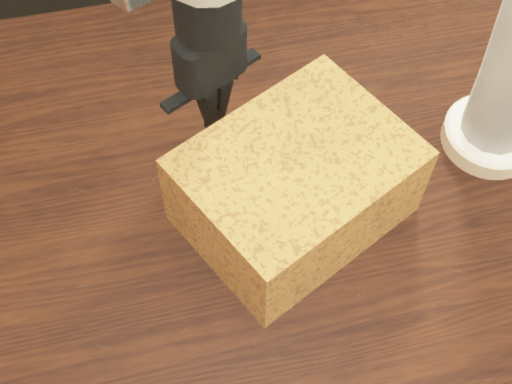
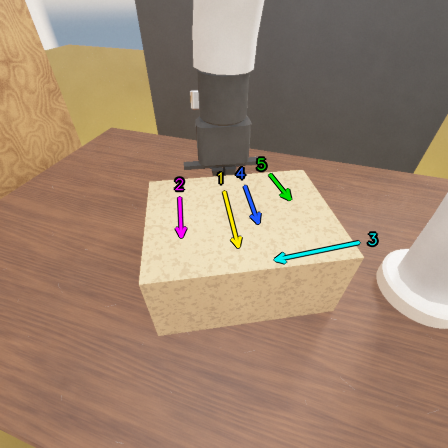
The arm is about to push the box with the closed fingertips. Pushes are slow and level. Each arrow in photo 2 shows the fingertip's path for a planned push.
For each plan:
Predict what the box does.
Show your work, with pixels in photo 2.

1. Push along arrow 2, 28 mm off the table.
Center of mass: (238, 244)
Path: (179, 198) to (181, 236)
Looking along the push, its line passes 62 mm right of the center of mass.
Pushing on the right turns it counterclockwise.
Answer: It slides, and turns counterclockwise by about 15° (seen from above).
